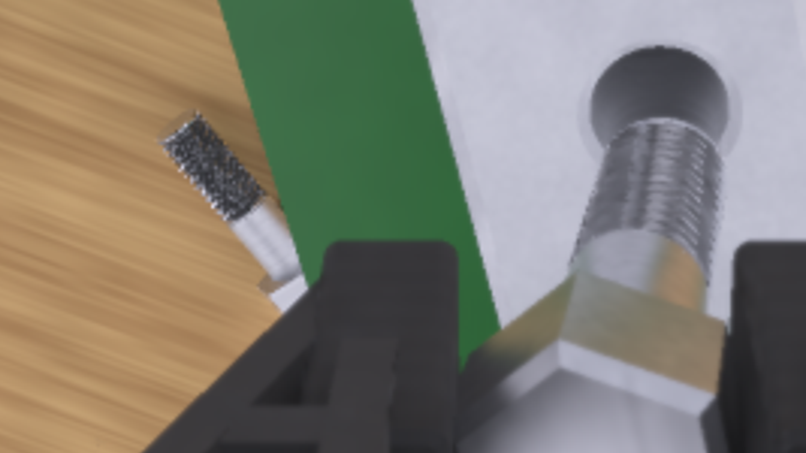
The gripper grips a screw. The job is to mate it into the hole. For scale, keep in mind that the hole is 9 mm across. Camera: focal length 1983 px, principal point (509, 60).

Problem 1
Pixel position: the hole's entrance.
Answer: (659, 115)
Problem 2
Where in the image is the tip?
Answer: (663, 175)
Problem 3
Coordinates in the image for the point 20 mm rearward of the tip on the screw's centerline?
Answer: (629, 323)
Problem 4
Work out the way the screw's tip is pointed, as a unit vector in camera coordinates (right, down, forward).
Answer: [0.16, -0.33, 0.93]
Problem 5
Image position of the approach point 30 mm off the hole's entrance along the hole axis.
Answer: (682, 365)
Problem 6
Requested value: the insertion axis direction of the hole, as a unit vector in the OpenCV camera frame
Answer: [0.03, -0.39, 0.92]
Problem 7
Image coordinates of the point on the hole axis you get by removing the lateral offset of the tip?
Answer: (664, 163)
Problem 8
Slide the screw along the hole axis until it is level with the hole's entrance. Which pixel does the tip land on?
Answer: (659, 126)
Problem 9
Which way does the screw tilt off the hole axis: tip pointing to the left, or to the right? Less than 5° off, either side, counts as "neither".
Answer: Right
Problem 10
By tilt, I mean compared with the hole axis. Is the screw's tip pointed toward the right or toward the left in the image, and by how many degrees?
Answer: Toward the right, 7°
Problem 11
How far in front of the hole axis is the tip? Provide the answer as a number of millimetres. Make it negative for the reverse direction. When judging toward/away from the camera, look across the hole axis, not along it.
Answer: -0.8
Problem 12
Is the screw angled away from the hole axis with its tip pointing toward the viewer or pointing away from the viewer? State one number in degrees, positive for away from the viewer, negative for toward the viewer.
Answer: 4
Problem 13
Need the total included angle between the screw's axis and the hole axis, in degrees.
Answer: 8°
